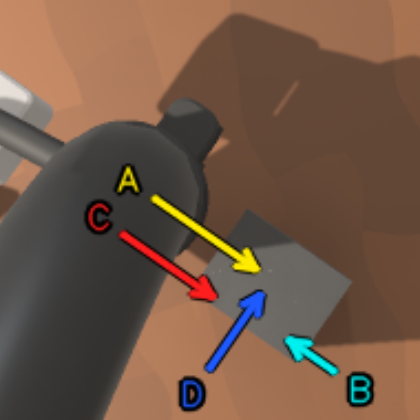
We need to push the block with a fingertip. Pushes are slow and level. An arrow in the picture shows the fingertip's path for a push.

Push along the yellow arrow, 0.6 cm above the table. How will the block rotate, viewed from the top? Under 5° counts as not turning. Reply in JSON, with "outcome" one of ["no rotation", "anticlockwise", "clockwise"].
{"outcome": "no rotation"}
